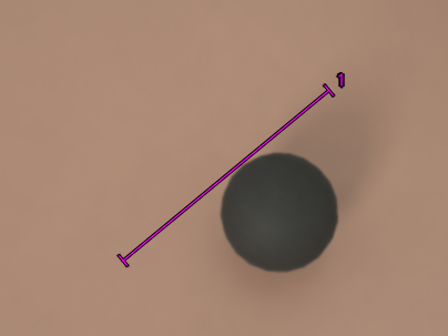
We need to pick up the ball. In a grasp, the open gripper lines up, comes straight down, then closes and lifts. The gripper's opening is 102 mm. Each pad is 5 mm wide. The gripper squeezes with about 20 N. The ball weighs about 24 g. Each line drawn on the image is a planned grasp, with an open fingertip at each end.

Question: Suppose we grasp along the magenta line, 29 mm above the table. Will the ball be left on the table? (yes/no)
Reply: yes
